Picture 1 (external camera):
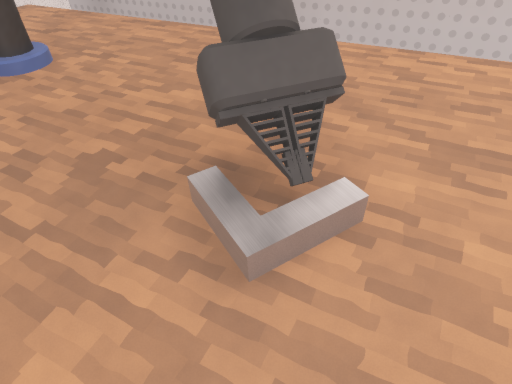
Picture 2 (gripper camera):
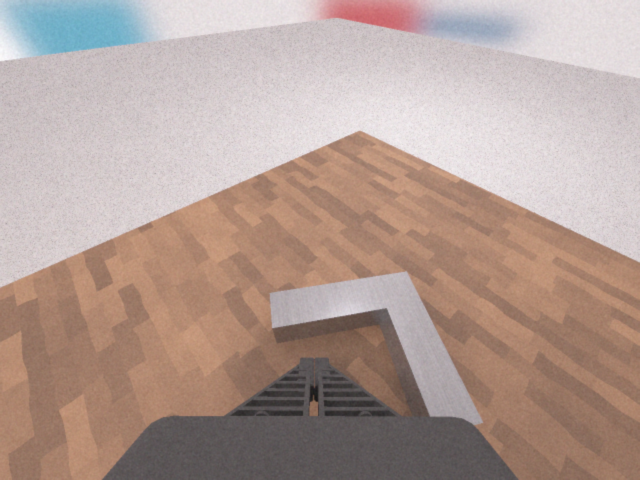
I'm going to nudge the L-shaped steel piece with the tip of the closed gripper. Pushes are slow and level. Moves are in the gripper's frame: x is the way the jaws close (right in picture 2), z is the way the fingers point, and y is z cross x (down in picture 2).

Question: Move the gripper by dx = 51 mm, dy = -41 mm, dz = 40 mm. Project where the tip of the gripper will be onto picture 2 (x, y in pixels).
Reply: (385, 281)

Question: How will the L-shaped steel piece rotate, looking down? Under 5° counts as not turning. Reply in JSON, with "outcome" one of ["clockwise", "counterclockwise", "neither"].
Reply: {"outcome": "clockwise"}

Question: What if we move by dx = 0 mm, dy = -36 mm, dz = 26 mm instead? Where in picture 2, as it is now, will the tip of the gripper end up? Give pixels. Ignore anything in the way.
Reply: (315, 290)

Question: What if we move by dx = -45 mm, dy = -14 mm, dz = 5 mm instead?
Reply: (239, 335)

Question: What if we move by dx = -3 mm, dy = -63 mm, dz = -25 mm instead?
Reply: (309, 259)

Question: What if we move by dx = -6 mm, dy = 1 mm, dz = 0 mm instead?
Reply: (304, 366)
